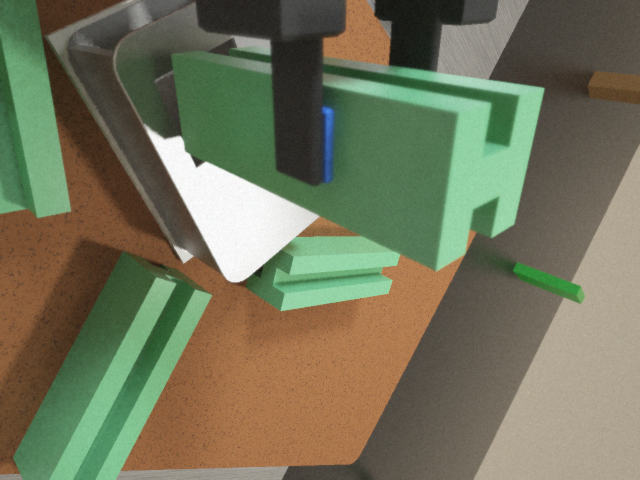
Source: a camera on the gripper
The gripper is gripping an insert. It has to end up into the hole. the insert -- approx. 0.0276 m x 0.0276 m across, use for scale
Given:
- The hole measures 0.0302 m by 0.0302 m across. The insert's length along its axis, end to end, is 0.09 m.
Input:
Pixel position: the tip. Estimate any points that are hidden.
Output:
[219, 98]
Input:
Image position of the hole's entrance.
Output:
[214, 104]
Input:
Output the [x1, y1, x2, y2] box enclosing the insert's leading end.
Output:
[172, 46, 258, 151]
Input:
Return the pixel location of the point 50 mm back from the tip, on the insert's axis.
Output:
[334, 132]
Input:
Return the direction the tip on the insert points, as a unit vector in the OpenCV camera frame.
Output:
[-0.67, -0.35, 0.65]
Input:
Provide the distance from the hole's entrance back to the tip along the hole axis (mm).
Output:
6.4 mm
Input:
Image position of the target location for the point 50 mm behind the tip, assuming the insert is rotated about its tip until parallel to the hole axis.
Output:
[338, 128]
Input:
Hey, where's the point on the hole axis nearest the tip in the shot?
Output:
[226, 107]
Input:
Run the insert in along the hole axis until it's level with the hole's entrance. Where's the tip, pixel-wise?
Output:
[208, 95]
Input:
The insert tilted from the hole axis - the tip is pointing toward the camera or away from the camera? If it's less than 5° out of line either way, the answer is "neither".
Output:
neither
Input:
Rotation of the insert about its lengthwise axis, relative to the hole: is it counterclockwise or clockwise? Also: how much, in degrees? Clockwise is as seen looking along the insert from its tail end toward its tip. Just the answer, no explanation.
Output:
clockwise, 18.6°
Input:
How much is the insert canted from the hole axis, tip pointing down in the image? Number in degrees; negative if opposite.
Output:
-1.3
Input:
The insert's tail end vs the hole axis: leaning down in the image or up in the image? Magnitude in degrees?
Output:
down, 1.3°
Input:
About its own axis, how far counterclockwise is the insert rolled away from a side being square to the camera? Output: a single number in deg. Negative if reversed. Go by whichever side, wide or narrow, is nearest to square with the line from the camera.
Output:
21.7
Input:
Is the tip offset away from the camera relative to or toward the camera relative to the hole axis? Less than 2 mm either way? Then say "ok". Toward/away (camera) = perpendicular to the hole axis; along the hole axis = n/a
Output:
toward
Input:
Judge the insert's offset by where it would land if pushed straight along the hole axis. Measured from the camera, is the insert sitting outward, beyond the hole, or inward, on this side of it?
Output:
Inward
